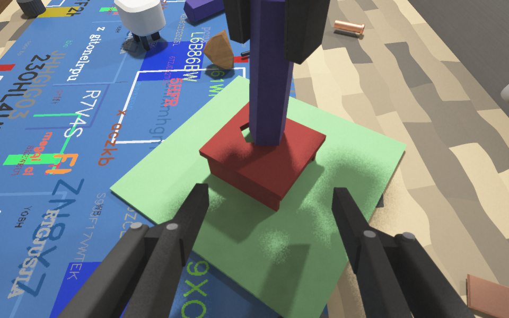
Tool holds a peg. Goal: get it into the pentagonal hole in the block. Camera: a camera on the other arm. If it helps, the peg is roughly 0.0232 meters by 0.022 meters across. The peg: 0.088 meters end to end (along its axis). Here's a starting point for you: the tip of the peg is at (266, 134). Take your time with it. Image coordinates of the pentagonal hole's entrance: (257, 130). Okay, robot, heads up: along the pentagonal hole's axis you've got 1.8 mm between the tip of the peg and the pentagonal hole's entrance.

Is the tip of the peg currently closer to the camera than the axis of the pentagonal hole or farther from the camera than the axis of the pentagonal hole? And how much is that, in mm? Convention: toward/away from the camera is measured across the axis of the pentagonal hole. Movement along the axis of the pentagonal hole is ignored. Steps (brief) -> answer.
Bottom at (266, 134), pentagonal hole at (257, 130)
Gap along the axis ≈ 1.8 mm
Pushed straight in, it lands at (266, 136)
Its miss has a component of 6.0 px closer to the camera
Scale that way ≈ 1.12 px/mm
Offset = 6.0 / 1.12 = 5.4 mm
So: 5.4 mm closer
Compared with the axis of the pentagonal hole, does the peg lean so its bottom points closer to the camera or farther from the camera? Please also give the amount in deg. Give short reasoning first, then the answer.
If it were straight, the peg would be seen about 43° from end-on
It's seen about 43° from end-on
Its tail end leans 43 - 43 = 0°
So: 0°
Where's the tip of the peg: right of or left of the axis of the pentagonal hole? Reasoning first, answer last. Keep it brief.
Bottom at (266, 134), pentagonal hole at (257, 130)
Gap along the axis ≈ 1.8 mm
Pushed straight in, it lands at (266, 136)
Its miss has a component of 9.4 px right
Scale that way ≈ 1.53 px/mm
Offset = 9.4 / 1.53 = 6.1 mm
So: right
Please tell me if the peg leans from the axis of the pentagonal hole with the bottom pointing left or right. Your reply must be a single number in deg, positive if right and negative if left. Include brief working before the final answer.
Bottom at (266, 134)
50 mm back along its center line: (271, 68)
If it were straight, that would be at (266, 68)
The difference has a component of 5.1 px right
At about 1.95 px/mm, that's 5.1 / 1.95 = 2.6 mm
Its tail end leans asin(2.6 / 50) = 3° that way, so its bottom points left
So: -3
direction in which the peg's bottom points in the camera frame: [-0.02, 0.62, 0.78]
